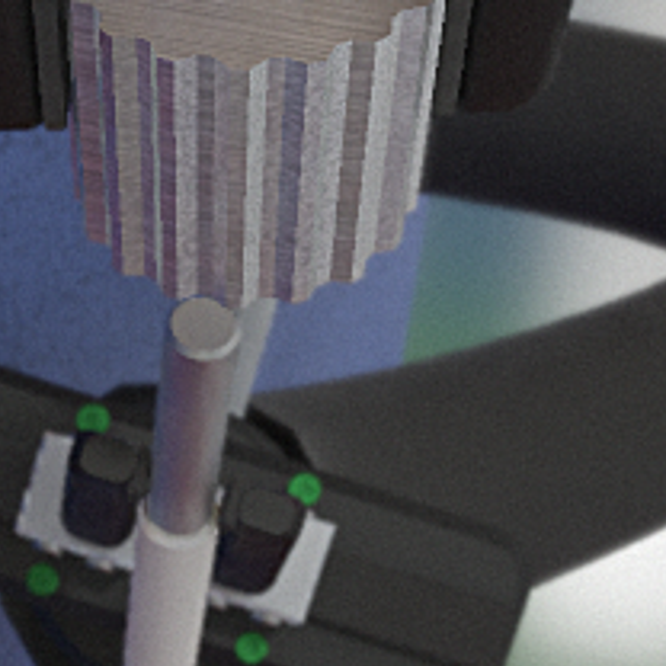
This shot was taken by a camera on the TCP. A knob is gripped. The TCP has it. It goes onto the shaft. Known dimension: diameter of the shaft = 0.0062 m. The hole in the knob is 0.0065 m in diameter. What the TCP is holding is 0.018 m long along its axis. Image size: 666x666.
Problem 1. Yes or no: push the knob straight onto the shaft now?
No. Swing the knob's rear end 5.5° to the right and 6.9° toward the viewer, pivoting on its leading end. Move the knob 1.7 mm to the left. Then guide it straight on.
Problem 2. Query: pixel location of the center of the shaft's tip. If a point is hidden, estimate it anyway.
(203, 324)
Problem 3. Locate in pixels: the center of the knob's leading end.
(244, 188)
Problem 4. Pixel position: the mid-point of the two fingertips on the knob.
(246, 104)
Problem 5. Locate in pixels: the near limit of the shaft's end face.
(199, 350)
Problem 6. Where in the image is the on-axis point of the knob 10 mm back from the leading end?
(248, 61)
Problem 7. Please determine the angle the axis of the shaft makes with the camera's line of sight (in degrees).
39.5°
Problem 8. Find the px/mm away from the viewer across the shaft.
10.1
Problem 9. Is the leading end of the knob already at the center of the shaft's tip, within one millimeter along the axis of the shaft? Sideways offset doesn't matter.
No
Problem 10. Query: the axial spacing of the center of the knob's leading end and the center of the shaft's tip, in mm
14.7 mm
